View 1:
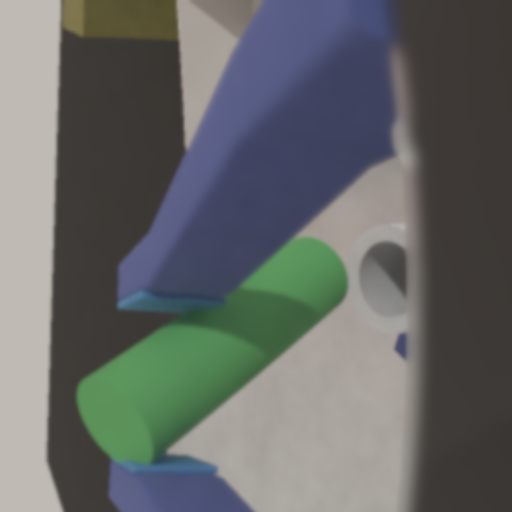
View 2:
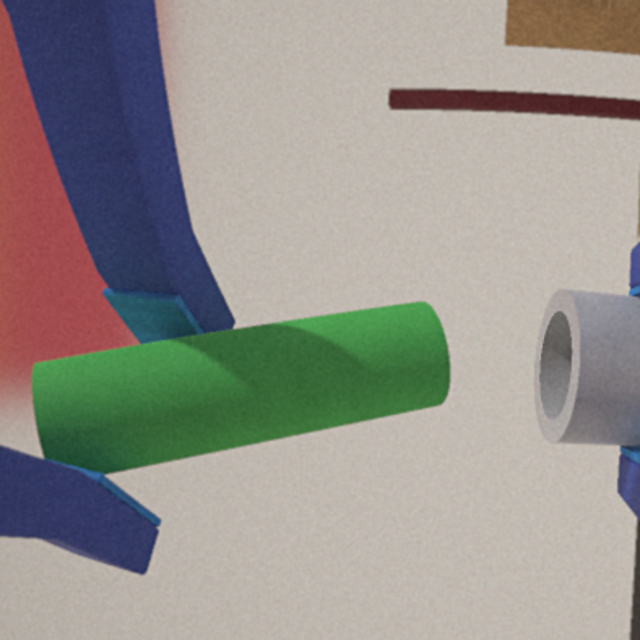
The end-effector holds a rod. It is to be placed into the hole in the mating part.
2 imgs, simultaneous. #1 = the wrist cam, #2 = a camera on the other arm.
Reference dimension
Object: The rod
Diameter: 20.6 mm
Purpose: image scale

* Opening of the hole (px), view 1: (387, 279)
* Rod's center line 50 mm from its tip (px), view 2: (169, 400)
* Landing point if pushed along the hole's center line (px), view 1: (370, 268)
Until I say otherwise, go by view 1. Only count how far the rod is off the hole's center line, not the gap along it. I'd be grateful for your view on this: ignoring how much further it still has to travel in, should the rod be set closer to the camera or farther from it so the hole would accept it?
closer
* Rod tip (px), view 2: (428, 353)
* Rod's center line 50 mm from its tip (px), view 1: (190, 367)
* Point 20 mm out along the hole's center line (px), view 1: (341, 285)
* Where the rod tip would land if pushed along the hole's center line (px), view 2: (545, 362)
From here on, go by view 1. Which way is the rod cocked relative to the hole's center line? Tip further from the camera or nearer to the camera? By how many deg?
Further, 7.7°
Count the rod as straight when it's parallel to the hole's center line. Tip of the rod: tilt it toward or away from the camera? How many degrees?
Toward, 7.7°
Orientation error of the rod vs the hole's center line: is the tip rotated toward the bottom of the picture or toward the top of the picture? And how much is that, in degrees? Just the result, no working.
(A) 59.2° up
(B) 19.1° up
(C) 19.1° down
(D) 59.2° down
B
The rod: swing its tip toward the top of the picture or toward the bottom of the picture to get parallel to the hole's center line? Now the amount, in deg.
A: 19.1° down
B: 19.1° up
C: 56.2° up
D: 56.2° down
A
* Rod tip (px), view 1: (313, 274)
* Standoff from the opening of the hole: 23.6 mm
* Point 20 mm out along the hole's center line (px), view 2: (451, 357)
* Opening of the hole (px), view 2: (554, 365)
